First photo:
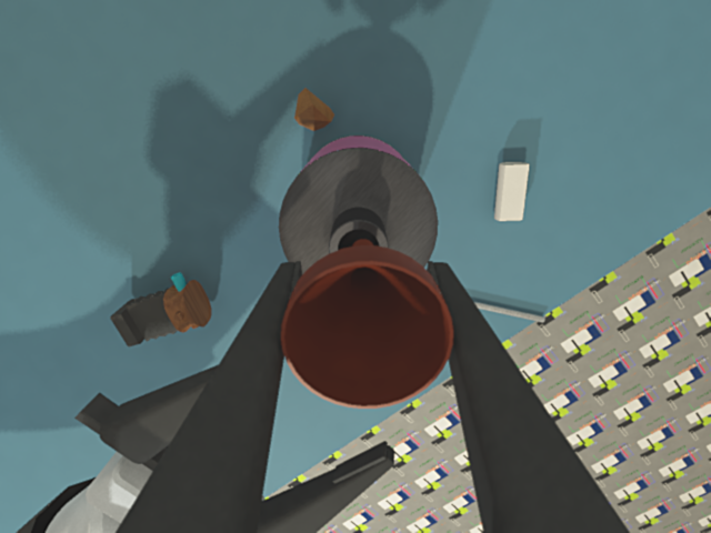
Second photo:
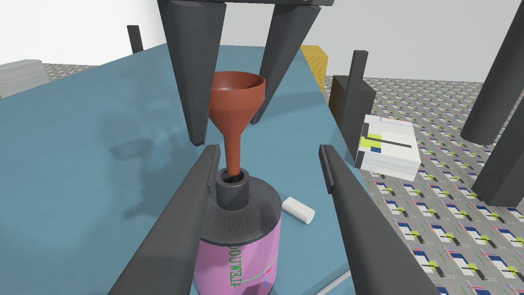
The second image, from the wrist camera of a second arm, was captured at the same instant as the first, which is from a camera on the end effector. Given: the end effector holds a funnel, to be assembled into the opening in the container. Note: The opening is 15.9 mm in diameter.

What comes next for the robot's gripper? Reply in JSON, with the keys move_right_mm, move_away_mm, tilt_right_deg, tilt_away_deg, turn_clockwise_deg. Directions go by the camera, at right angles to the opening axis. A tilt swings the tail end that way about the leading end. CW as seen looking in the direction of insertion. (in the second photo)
{"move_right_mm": -0.9, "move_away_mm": -1.5, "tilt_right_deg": 0, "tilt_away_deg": 0, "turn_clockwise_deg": 0}
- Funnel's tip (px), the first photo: [363, 249]
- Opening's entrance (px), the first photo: [358, 249]
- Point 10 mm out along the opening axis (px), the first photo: [358, 259]
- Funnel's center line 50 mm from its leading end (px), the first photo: [366, 317]
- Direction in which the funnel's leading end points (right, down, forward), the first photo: [0.00, -0.38, 0.93]
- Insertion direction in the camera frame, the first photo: [0.00, -0.37, 0.93]
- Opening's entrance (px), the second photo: [232, 175]
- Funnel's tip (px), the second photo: [233, 171]
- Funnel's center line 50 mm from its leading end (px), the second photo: [230, 98]
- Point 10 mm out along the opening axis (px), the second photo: [231, 163]
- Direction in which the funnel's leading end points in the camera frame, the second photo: [-0.03, 0.86, 0.50]
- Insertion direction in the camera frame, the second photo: [-0.03, 0.87, 0.50]
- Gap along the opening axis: 2 mm
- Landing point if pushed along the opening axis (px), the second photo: [233, 174]
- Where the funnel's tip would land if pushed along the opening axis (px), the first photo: [363, 247]
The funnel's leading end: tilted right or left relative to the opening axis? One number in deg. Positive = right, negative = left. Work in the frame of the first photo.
0
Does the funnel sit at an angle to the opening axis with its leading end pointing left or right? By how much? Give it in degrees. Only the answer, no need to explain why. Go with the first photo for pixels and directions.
0°
